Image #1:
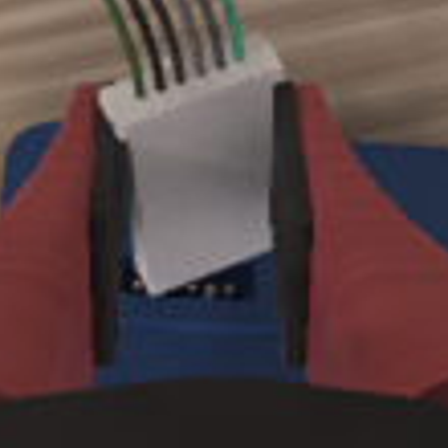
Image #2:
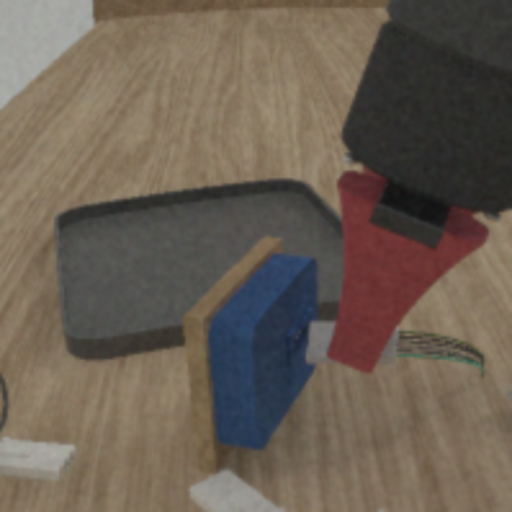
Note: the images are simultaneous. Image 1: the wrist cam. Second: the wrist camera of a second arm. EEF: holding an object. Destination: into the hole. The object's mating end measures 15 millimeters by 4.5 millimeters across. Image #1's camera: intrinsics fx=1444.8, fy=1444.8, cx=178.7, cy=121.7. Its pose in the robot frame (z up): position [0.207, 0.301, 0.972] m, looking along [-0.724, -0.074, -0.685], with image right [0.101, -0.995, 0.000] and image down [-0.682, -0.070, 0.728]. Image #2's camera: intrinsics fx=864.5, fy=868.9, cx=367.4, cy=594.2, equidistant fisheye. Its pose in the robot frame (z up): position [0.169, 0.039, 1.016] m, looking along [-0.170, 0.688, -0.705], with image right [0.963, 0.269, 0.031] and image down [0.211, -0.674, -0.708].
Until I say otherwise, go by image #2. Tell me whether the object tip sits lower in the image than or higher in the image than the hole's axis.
Lower
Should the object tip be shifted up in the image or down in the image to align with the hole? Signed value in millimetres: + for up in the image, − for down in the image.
1.6
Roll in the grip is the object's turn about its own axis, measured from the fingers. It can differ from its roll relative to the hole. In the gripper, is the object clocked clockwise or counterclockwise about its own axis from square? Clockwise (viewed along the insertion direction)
Counterclockwise
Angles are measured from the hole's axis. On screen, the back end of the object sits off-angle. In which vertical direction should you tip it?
Down
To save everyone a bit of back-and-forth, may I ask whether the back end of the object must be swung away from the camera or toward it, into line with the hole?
Toward
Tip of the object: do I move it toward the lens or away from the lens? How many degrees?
Away from the lens, 6°
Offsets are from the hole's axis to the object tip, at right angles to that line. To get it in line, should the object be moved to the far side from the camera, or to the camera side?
To the far side from the camera, 1.5 mm.
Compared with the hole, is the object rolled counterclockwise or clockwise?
Counterclockwise
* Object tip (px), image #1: [207, 256]
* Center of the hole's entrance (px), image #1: [184, 278]
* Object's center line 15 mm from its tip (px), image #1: [199, 173]
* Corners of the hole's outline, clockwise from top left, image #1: [114, 255], [254, 264], [256, 301], [112, 293]
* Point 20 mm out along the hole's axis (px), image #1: [205, 157]
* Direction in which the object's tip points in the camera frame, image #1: [0.07, 0.63, 0.77]
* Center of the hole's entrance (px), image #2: [301, 337]
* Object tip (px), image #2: [309, 342]
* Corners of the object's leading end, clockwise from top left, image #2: [310, 321], [312, 329], [307, 364], [305, 356]
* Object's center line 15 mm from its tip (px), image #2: [353, 342]
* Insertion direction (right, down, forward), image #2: [-0.96, -0.21, 0.17]
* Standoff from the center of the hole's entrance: 3.3 mm
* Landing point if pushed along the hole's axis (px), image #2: [299, 341]
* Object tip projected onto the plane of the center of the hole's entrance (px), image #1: [203, 275]
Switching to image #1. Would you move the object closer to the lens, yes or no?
Yes
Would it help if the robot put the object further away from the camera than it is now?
No
